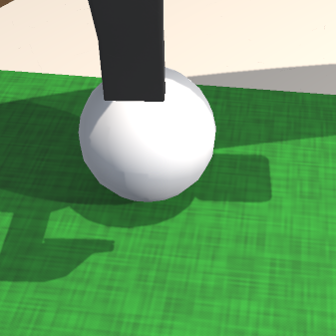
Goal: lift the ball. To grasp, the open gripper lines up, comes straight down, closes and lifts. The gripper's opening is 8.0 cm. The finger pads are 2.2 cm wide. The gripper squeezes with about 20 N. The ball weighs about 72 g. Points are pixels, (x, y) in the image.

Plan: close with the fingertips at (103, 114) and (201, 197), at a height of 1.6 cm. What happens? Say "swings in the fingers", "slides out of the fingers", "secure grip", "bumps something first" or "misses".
secure grip
